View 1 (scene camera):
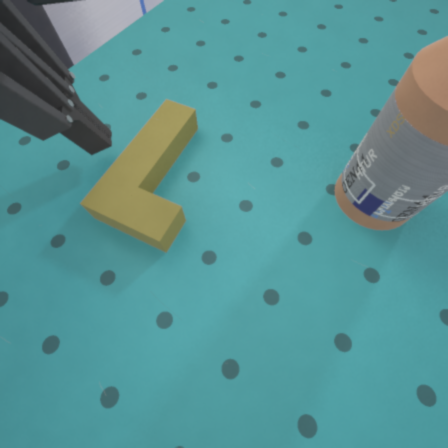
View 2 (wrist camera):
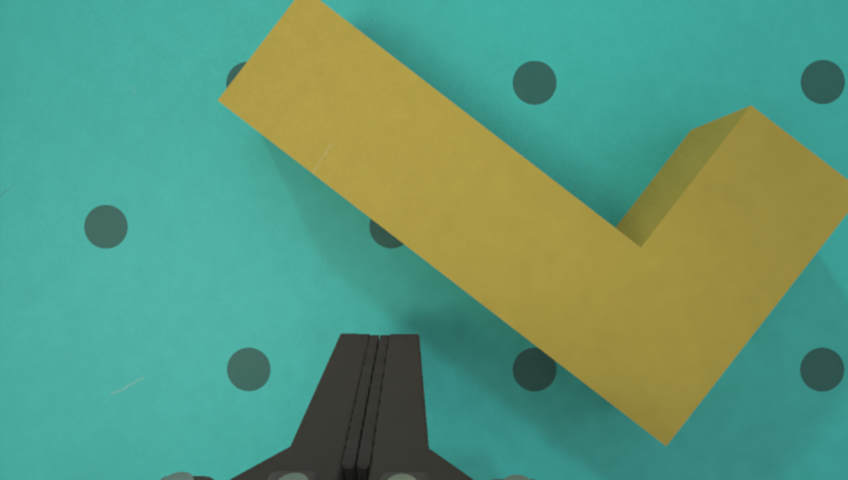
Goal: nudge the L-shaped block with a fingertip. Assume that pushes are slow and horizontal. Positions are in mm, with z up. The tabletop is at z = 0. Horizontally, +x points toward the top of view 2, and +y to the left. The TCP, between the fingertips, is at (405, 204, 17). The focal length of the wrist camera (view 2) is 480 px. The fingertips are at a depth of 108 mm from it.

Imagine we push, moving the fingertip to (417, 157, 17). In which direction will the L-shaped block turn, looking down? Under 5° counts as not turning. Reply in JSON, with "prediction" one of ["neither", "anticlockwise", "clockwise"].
{"prediction": "anticlockwise"}
